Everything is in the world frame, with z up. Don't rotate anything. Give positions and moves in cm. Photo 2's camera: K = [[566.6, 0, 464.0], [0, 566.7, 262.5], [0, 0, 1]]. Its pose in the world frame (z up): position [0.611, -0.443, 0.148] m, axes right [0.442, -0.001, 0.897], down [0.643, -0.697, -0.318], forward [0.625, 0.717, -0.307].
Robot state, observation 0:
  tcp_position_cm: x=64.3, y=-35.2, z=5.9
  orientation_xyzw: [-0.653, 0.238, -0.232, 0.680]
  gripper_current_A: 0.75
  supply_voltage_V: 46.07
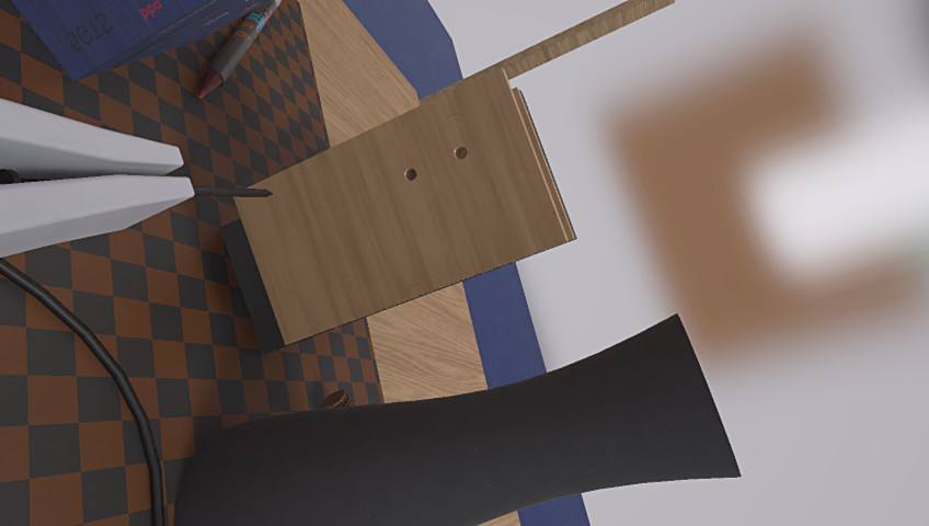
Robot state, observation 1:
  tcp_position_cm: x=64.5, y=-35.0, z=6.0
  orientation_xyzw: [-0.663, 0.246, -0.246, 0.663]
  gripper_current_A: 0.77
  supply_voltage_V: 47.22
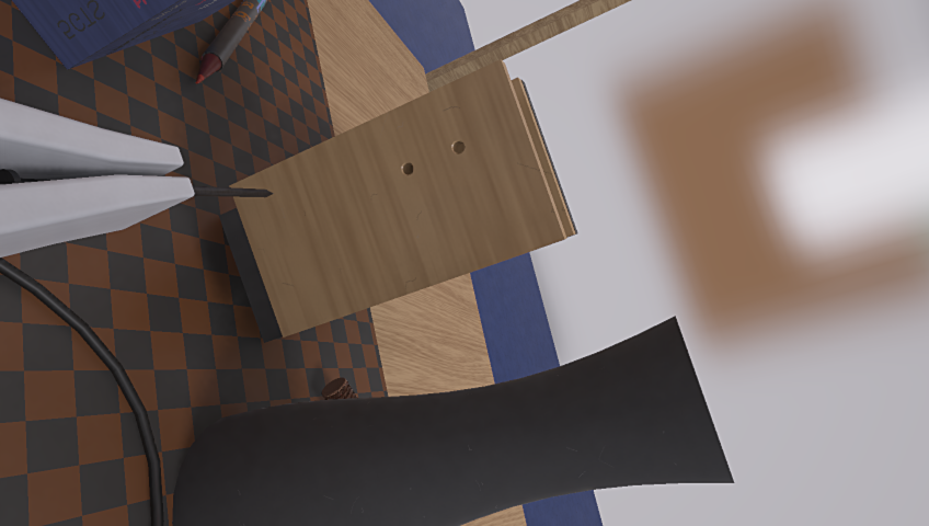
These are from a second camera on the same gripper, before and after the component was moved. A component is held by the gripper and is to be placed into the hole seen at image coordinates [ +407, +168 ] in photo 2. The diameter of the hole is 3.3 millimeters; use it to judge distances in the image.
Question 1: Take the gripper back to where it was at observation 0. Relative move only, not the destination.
x=-0.2, y=-0.2, z=-0.1
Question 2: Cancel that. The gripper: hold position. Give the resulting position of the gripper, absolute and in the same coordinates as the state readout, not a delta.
x=64.5, y=-35.0, z=6.0
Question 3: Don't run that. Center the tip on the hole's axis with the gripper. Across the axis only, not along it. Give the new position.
x=64.8, y=-35.2, z=9.1
